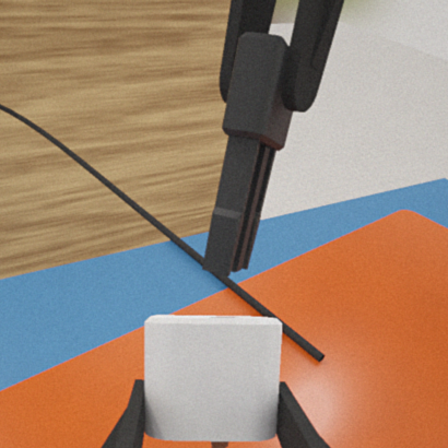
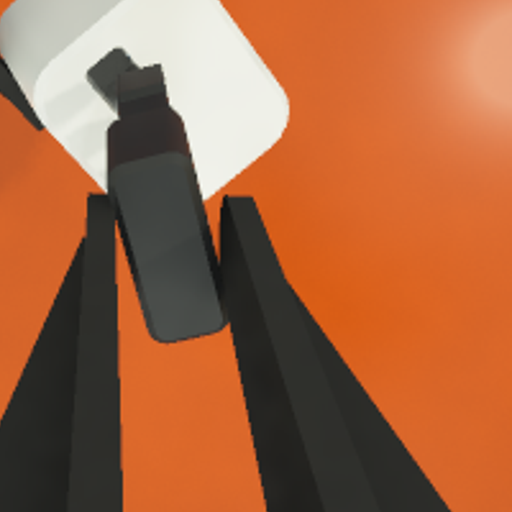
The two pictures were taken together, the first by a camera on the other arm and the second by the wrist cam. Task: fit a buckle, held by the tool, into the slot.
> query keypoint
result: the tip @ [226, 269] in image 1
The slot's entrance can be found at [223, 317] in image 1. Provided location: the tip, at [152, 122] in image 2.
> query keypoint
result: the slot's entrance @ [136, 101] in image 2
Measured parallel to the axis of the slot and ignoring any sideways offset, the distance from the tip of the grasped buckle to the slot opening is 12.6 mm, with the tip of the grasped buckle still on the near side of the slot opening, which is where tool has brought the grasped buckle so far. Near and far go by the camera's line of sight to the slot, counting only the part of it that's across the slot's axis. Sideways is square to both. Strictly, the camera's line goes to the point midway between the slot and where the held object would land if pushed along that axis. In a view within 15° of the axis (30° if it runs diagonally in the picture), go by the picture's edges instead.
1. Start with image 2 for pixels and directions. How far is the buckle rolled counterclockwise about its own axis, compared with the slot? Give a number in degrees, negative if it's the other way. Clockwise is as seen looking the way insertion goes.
-22.8
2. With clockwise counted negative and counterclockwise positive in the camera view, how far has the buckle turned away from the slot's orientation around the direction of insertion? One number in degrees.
-22.8°
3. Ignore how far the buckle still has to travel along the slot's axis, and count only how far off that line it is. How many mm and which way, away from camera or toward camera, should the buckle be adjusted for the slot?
2.6 mm away from the camera.
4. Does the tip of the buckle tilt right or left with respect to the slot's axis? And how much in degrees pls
right, 9.8°
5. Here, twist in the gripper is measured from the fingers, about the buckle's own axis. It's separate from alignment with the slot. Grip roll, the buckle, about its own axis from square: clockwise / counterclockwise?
counterclockwise
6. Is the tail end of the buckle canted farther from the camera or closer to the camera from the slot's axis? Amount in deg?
closer, 15.6°
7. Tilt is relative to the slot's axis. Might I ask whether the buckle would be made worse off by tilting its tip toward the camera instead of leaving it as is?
No
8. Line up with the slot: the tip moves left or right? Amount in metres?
0.0000 m
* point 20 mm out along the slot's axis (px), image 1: [225, 241]
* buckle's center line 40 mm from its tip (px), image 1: [265, 91]
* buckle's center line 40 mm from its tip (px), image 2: [166, 228]
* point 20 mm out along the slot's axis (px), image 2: [178, 153]
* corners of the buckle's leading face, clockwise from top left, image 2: [116, 74], [161, 62], [187, 168], [144, 179]
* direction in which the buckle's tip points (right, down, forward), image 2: [0.01, -0.38, 0.93]
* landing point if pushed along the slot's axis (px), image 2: [127, 91]
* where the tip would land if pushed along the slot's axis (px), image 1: [224, 317]
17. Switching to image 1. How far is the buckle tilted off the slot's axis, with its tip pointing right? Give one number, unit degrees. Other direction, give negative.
-11.0
